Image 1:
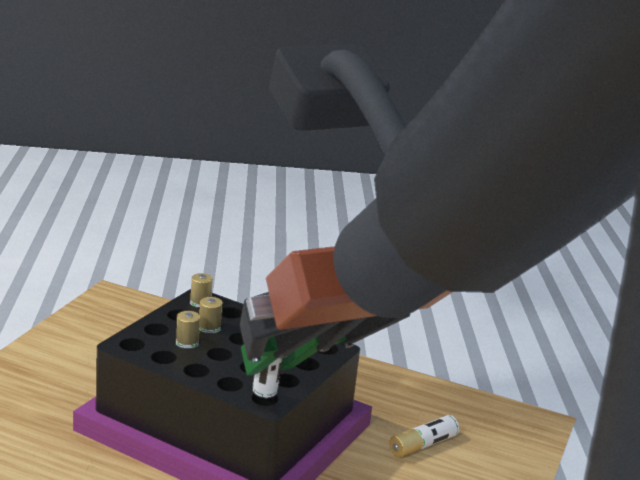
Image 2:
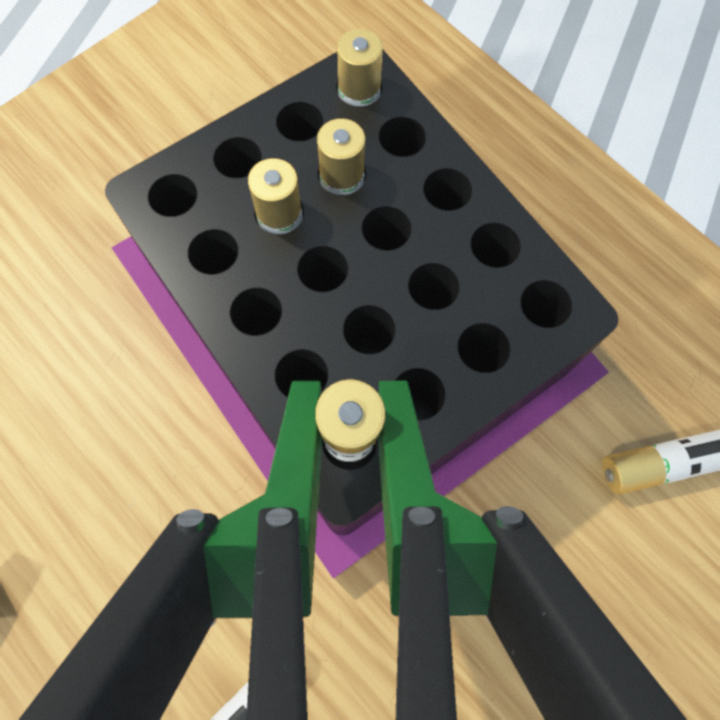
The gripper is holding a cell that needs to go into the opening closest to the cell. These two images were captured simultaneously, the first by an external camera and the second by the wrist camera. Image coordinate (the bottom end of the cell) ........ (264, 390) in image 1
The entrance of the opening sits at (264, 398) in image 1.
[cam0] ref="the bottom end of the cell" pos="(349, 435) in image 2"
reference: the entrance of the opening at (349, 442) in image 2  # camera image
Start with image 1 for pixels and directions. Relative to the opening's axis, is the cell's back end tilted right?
Yes

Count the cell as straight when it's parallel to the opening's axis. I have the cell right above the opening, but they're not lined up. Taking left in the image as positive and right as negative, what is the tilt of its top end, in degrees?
-2.9°

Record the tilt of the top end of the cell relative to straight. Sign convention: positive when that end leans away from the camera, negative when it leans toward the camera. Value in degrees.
-5.8°

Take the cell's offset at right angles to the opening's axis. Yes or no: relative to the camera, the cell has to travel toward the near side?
Yes

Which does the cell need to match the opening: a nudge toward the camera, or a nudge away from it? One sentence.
It needs a nudge toward the camera.
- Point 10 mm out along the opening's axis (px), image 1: (266, 383)
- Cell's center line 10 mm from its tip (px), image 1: (267, 376)
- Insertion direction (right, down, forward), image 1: [-0.10, 0.91, 0.41]
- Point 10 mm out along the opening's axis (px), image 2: (349, 434)
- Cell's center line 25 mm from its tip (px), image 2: (349, 426)
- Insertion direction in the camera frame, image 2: [-0.01, 0.31, 0.95]
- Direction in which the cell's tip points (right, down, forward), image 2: [-0.02, 0.20, 0.98]
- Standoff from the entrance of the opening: 5 mm
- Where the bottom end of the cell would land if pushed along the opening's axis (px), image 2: (349, 439)
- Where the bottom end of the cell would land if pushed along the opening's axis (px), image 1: (264, 397)

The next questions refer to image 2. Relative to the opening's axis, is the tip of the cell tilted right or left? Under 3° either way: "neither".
neither

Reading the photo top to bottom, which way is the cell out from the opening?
Toward the top

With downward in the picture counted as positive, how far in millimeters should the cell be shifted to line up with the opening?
+1 mm
